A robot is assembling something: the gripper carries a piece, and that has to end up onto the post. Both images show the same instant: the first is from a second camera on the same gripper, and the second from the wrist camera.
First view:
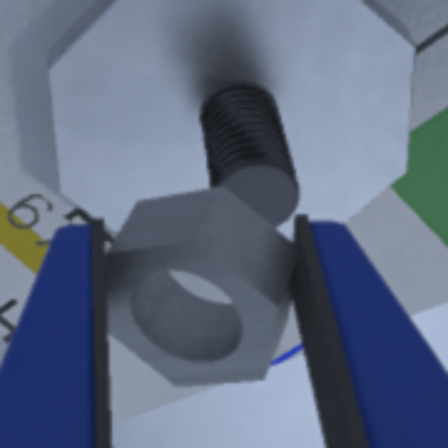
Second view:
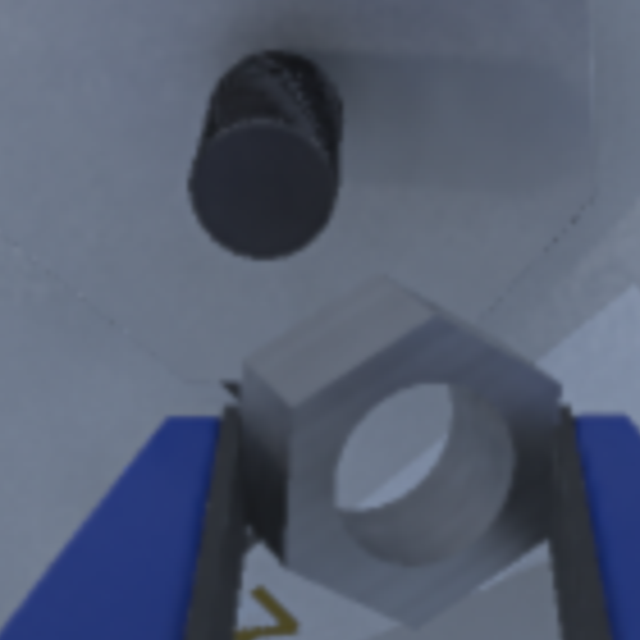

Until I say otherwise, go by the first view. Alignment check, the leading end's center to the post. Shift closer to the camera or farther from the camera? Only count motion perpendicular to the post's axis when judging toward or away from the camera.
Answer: Farther

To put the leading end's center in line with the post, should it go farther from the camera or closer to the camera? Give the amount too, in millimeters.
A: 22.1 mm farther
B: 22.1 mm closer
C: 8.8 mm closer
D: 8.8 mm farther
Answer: D

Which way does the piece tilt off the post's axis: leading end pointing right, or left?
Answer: Right

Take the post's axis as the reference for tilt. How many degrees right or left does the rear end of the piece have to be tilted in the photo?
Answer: 23° right.
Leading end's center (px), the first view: [213, 259]
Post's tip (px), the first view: [256, 199]
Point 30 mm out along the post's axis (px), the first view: [297, 391]
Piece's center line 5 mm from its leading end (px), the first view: [197, 292]
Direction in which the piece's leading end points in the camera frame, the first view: [0.38, -0.52, 0.76]
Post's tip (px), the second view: [262, 192]
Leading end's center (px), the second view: [367, 423]
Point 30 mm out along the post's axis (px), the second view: [233, 369]
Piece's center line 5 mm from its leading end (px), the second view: [401, 453]
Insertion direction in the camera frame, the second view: [-0.01, -0.31, 0.95]
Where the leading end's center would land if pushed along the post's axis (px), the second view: [371, 300]
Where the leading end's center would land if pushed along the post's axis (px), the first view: [196, 144]

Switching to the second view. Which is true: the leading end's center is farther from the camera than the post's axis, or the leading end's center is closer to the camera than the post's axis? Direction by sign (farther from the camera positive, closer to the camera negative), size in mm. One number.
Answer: 6.8
